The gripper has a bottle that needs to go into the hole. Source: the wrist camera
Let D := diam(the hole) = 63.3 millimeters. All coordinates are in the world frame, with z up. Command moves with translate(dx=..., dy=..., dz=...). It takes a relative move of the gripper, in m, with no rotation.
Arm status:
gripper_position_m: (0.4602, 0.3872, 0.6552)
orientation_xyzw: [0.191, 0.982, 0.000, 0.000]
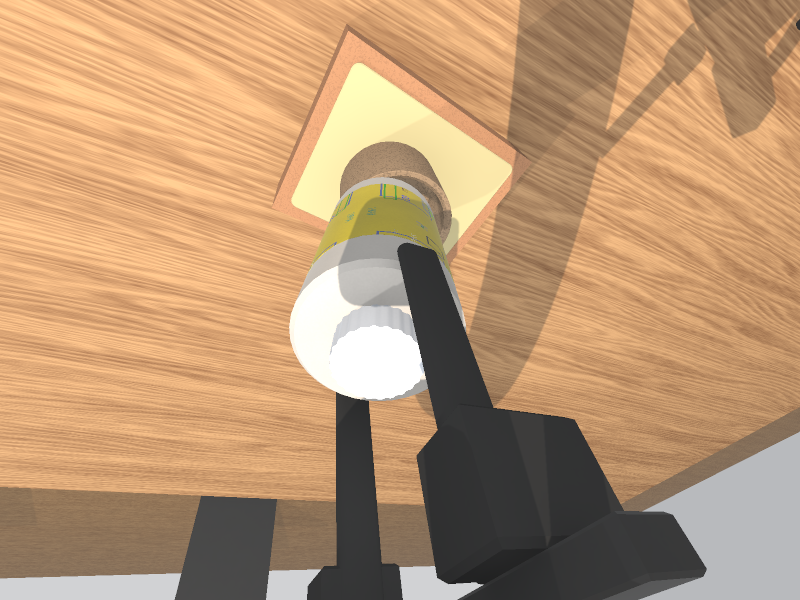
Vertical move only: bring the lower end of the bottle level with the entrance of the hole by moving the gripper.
translate(dx=0.0000, dy=0.0000, dz=-0.0179)
